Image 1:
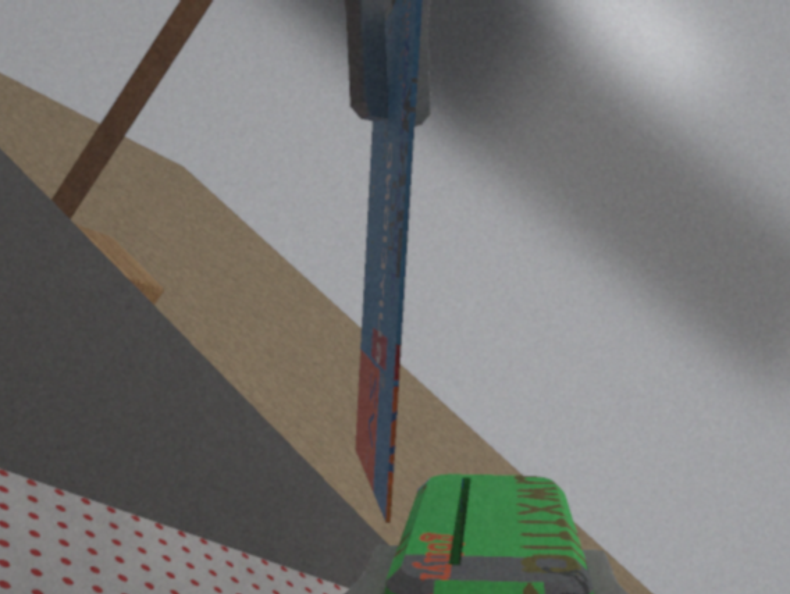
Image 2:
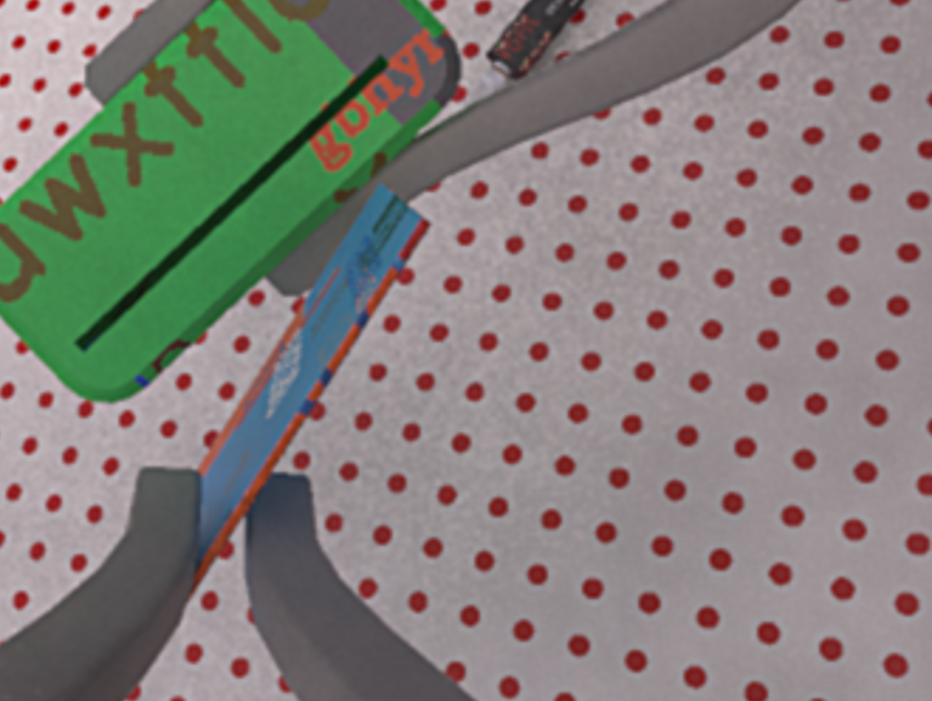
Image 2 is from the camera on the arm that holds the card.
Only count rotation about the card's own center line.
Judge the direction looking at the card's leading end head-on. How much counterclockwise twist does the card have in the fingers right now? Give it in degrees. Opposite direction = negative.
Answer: 30
